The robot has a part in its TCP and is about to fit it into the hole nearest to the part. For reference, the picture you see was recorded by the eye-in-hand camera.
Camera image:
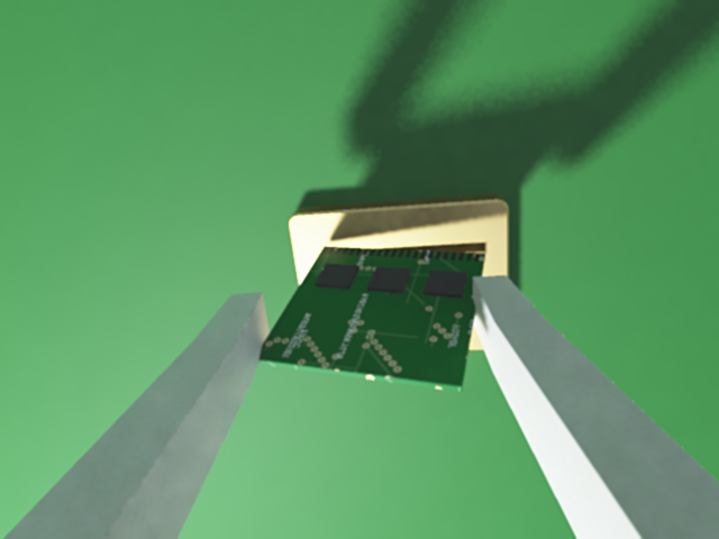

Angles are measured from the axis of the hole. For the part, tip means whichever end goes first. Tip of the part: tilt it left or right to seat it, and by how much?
Left by 8°

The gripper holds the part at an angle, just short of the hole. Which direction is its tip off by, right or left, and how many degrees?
Right, 8 degrees

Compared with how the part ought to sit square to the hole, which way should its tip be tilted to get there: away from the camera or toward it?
Away from the camera

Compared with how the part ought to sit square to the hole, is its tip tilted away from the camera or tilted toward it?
Toward it

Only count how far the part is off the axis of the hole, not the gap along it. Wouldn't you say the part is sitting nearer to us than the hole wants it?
Yes

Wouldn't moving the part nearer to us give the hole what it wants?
No

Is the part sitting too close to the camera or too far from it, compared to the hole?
Too close
